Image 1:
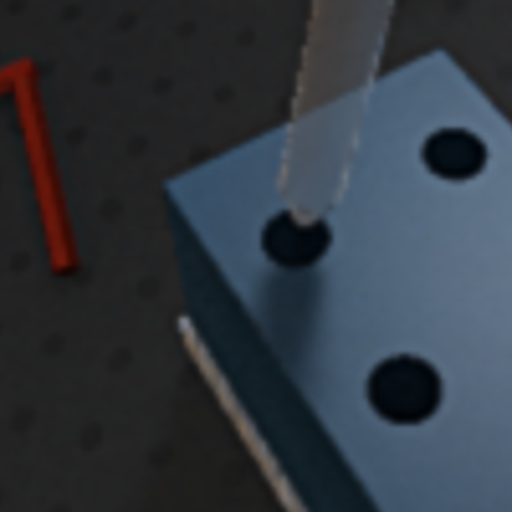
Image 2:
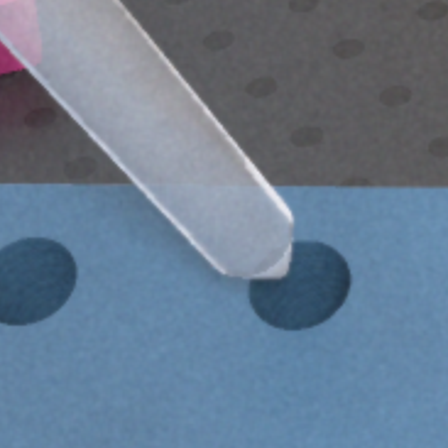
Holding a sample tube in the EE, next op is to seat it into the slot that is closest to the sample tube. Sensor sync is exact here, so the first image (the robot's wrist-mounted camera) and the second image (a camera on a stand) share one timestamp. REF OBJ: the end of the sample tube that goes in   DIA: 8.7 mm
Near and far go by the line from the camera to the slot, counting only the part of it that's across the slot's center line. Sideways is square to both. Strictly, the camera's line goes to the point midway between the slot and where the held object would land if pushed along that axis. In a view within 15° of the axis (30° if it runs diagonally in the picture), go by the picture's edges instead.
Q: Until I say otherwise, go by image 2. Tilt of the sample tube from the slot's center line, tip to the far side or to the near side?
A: Far side
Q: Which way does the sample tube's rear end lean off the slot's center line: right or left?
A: Left
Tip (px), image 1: (303, 219)
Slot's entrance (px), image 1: (296, 237)
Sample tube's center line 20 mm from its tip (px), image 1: (324, 130)
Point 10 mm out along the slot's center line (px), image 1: (293, 197)
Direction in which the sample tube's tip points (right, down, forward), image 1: [-0.19, 0.66, 0.72]
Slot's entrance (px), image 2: (299, 285)
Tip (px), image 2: (277, 267)
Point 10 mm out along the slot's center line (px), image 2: (272, 229)
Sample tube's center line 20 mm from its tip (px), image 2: (196, 174)
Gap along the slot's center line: 4.8 mm
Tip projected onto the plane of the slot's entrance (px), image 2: (290, 293)
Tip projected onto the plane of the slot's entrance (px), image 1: (304, 238)
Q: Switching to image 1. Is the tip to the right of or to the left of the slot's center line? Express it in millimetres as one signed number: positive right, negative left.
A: +1.2
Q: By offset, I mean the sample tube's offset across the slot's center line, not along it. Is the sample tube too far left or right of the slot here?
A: right
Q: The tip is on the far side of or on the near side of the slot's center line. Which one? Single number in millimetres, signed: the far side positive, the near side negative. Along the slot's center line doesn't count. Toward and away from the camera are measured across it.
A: -0.2
